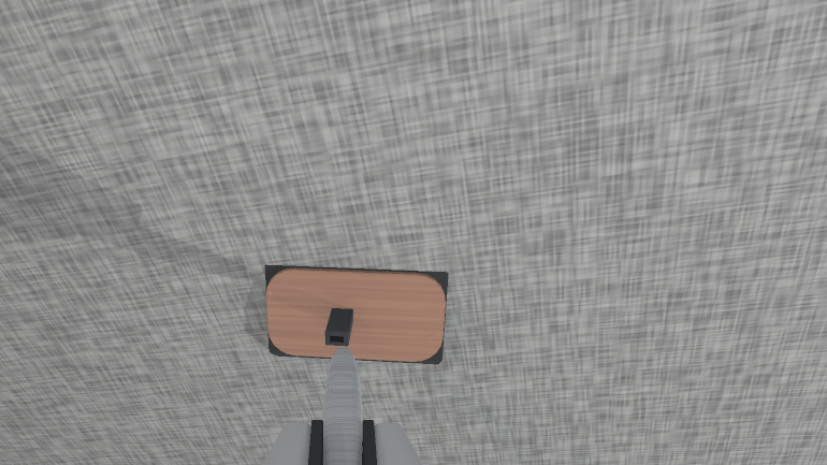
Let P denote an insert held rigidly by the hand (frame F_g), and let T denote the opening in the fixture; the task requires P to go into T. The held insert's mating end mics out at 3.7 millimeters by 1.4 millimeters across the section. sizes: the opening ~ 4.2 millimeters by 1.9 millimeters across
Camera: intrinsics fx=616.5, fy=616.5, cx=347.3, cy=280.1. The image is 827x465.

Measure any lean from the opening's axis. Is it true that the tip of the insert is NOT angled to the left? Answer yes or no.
no

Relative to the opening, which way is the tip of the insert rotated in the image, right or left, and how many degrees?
Left, 5 degrees

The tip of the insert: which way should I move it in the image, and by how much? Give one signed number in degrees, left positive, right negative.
-5°

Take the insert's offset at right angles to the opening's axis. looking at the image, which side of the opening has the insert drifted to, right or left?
right

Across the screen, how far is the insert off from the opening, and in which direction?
2.4 mm to the right
